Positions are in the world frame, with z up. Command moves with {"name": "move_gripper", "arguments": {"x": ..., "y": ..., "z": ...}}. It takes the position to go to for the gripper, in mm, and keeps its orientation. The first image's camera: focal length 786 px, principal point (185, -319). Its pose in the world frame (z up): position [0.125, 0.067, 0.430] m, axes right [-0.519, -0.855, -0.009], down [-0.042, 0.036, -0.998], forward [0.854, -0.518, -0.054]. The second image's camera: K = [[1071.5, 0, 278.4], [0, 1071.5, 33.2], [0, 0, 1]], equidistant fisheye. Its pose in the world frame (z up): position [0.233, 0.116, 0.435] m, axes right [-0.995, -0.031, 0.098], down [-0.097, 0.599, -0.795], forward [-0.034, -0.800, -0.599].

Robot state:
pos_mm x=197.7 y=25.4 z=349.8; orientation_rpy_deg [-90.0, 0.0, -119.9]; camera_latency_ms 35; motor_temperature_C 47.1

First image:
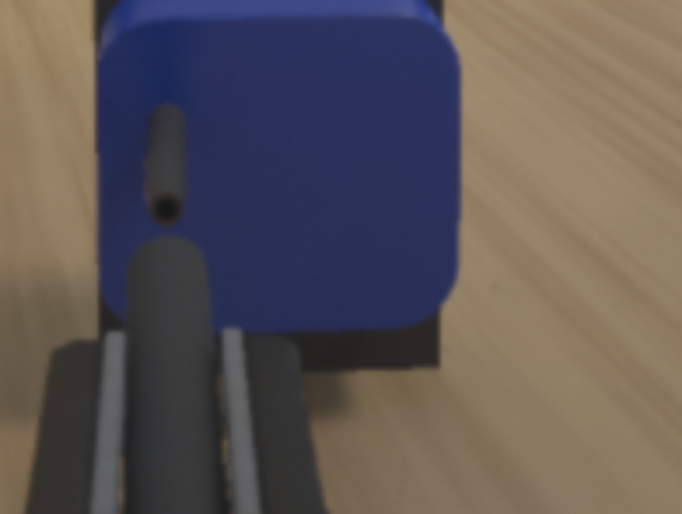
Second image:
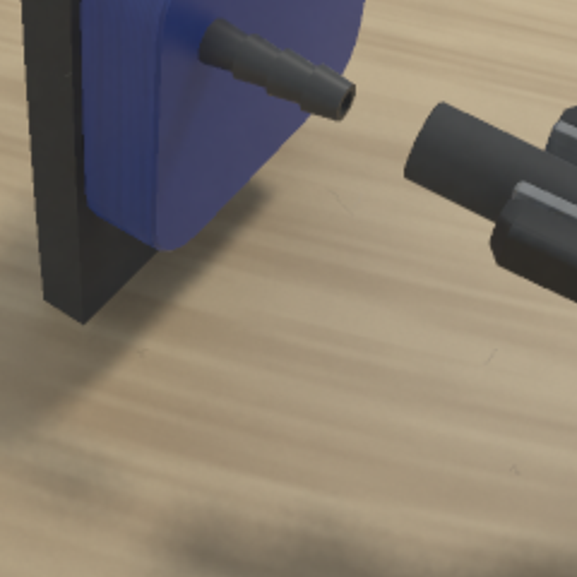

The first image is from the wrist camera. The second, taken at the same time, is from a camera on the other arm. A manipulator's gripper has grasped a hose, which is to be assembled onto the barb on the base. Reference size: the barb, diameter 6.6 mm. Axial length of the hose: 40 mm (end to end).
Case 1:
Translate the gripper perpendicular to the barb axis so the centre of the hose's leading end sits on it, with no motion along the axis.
{"name": "move_gripper", "arguments": {"x": 197.7, "y": 25.4, "z": 349.9}}
